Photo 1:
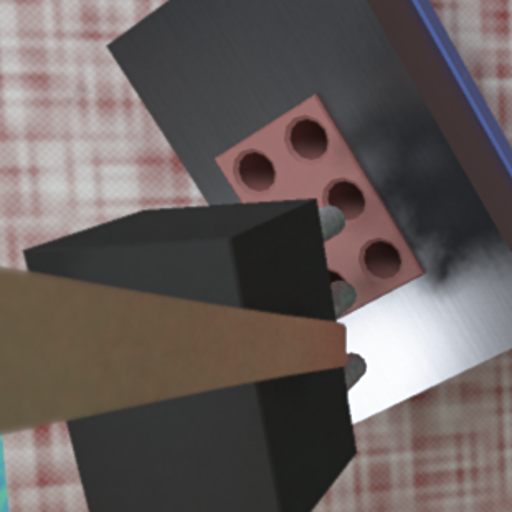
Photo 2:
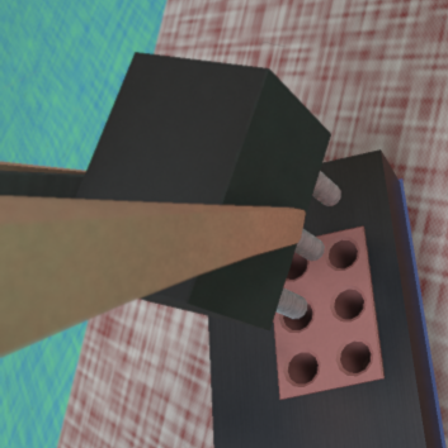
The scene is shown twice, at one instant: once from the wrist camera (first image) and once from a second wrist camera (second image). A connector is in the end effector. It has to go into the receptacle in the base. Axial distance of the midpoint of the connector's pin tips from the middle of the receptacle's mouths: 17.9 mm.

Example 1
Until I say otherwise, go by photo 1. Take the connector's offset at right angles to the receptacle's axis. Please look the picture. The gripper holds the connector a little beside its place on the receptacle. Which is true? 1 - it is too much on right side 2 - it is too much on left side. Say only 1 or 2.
1

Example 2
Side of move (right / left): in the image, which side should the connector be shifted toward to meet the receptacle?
Left

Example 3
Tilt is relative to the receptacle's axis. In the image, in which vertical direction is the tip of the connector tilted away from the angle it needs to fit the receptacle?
Down

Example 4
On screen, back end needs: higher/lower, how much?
Lower, 3°

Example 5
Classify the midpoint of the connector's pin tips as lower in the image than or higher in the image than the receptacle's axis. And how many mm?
lower, 8.5 mm

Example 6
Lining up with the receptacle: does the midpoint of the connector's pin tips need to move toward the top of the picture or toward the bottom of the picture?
up

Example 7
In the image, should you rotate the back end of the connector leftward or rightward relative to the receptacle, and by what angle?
Leftward, 4°

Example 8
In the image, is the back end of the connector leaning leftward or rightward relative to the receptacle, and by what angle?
Rightward, 4°

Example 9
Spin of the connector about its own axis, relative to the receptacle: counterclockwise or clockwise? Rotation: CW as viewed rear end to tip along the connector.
clockwise

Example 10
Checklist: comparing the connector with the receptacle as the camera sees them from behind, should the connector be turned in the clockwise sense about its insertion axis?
No

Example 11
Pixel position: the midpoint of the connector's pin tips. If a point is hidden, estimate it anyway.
x=306, y=296

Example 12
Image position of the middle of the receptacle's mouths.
x=318, y=217

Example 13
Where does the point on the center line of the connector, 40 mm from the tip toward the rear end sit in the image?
x=180, y=386

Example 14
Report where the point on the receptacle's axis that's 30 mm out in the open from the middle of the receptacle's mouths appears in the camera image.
x=231, y=265

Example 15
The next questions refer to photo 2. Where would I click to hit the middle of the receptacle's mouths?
x=322, y=309

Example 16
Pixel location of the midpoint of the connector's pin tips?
x=288, y=244

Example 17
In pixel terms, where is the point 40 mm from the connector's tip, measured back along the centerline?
x=177, y=178

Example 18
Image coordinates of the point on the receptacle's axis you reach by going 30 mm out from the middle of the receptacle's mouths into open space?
x=271, y=275

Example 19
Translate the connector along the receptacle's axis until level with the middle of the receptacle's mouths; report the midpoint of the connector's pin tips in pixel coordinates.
x=316, y=267

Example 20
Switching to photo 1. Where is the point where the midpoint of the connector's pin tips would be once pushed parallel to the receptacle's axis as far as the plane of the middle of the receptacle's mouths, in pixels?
x=350, y=265

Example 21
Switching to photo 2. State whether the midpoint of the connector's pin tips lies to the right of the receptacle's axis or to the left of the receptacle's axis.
left

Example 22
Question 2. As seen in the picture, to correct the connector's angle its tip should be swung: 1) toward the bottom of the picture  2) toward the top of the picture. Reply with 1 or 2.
1
